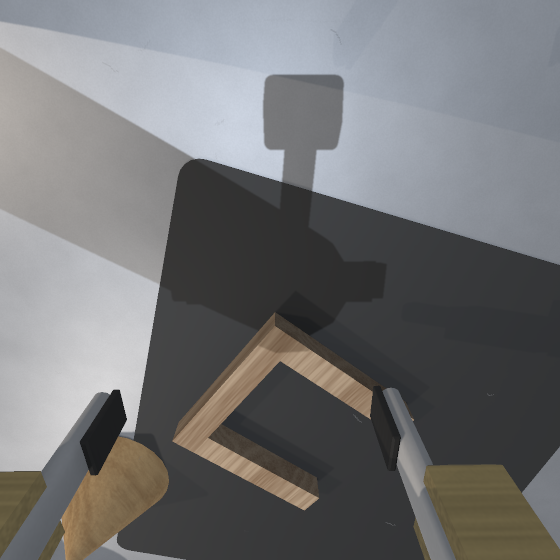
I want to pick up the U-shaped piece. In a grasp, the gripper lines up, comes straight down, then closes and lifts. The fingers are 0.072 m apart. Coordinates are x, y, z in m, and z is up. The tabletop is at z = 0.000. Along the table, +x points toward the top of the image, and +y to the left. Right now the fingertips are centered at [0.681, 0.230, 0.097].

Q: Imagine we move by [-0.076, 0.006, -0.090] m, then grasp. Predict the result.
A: It's held firmly, and lifts cleanly.

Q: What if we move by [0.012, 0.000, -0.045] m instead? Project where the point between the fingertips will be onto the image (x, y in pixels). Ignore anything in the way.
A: [255, 297]

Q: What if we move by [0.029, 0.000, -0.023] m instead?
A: [250, 280]
